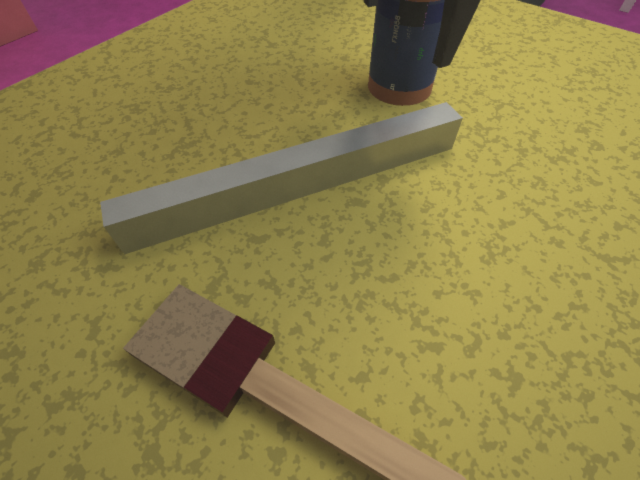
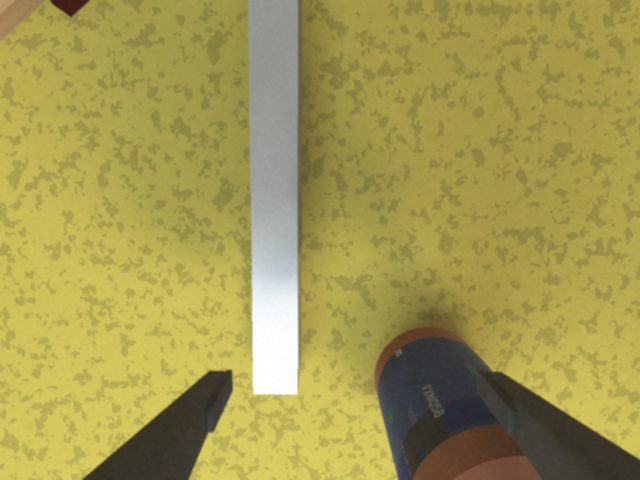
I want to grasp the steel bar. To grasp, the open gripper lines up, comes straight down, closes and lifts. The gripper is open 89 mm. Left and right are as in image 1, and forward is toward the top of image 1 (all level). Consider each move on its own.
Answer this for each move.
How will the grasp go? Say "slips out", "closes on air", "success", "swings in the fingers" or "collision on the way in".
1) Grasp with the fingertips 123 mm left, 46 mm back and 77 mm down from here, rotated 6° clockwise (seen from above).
collision on the way in
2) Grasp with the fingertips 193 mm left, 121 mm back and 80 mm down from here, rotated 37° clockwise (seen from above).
swings in the fingers
